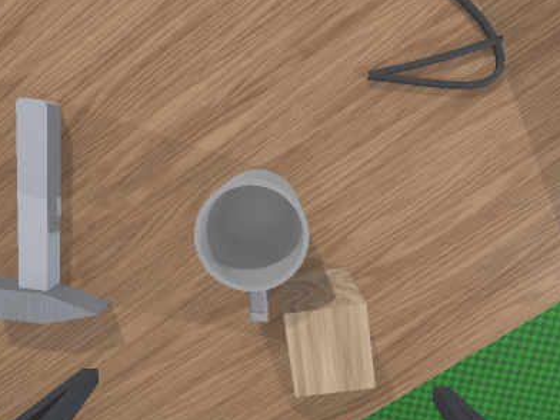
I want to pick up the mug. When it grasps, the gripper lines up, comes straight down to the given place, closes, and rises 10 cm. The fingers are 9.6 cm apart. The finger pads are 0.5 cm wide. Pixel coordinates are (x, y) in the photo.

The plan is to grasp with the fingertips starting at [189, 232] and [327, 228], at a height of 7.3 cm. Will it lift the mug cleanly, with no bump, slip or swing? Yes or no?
Yes
